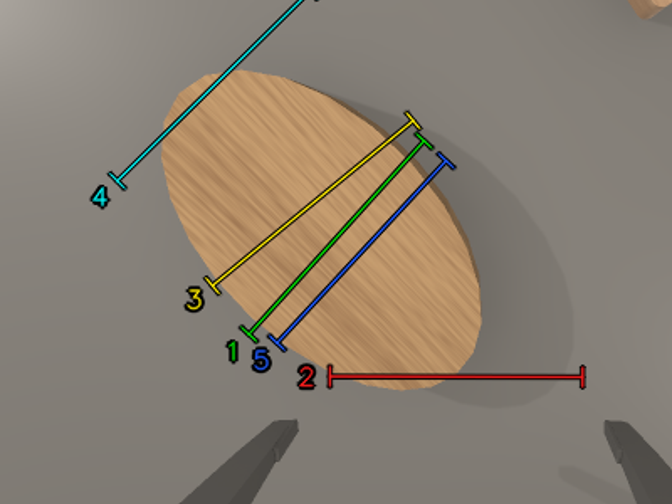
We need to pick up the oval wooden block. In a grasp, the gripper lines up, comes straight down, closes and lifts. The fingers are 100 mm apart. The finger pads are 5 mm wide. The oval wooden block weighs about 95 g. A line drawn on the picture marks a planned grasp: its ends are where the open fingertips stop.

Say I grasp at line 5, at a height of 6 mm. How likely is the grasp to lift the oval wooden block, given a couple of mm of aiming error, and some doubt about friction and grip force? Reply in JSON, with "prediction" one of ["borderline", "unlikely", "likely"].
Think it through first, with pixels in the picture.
Open fingertips: [277, 342] and [446, 160]
Way in: clear.
The fingers overlap it by 12 mm from their tips.
Width at the pads: 81 mm
Once gripped, the pads press on it about 5° from head-on.
Weight: about 95 g
Center of mass: [335, 239], 10 mm horizontally from the middle of where it's gripped
The pads can hold that.
Answer: {"prediction": "likely"}
